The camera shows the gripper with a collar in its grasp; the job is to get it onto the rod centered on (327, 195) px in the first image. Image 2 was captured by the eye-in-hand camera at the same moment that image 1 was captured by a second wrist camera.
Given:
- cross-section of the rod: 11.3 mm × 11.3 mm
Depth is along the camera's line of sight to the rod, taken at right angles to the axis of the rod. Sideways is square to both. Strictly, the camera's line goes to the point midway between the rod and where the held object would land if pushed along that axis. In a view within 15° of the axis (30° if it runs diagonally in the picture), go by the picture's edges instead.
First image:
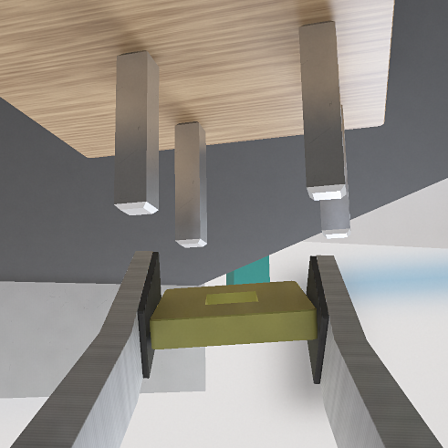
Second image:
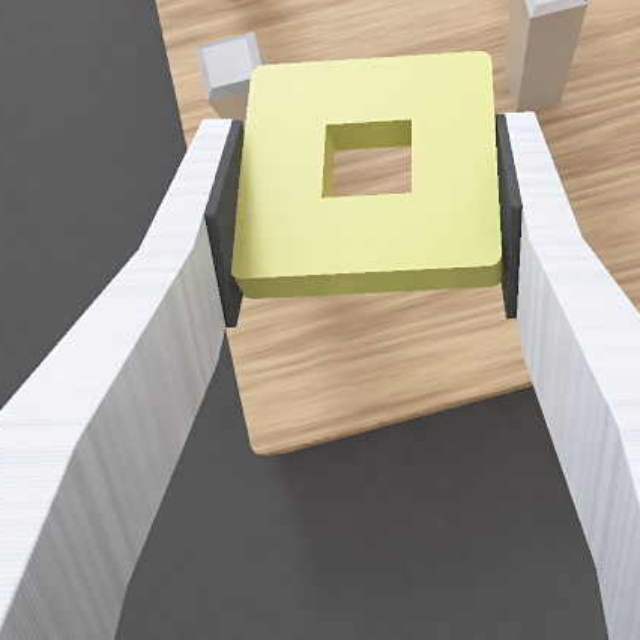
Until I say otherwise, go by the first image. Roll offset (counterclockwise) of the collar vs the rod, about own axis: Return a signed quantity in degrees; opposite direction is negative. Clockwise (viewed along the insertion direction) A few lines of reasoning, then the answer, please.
Across its leading end, its midline runs from (157,302) to (305,292)
Matched to the rod, that would run from (161,299) to (306,296)
So it's rolled about 13° clockwise
Answer: -13
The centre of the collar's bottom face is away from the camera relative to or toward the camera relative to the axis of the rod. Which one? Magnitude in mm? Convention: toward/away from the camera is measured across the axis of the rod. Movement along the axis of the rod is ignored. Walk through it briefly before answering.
The first image: leading end at (231,297), rod at (327,195)
The second image: leading end at (374,183), rod at (228,63)
Let g be the gap along the axis, d the offset away from the first image's camera, and s the offset to the right in the first image
s ≈ -26.2 mm
In the first image it looks 22.2 mm out along the axis: 0.96 g + 0.27 d + 0.02 s = 22.2
In the second image it looks -24.1 mm out along the axis: 0.45 g + 0.81 d + 0.38 s = -24.1
Solving: g = 33.9 mm, d = -36.3 mm
Answer: 36.3 mm toward
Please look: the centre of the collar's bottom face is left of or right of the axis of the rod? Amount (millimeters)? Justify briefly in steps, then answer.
Leading end at (231,297), rod at (327,195)
Gap along the axis ≈ 33.8 mm
Pushed straight on, it lands at (228,160)
Its miss has a component of 96.0 px left
Scale that way ≈ 3.66 px/mm
Offset = 96.0 / 3.66 = 26.2 mm
Answer: 26.2 mm left
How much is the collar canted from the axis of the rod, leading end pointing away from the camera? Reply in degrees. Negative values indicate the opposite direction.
-17
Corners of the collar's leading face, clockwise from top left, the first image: (165,288), (295,280), (317,309), (148,320)
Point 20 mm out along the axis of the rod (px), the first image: (330,260)
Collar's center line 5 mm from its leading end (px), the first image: (232,318)
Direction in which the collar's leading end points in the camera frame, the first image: [-0.07, -0.99, -0.11]
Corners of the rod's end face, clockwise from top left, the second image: (202,48), (245,37), (254,77), (211,88)
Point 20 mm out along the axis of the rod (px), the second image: (197,14)
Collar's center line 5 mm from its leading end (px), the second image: (369,163)
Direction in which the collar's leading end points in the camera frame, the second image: [0.08, 0.49, 0.87]
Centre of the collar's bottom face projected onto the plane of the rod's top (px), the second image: (393,234)
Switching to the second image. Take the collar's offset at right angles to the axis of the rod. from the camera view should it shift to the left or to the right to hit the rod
to the left
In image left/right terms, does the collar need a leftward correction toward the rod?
Yes
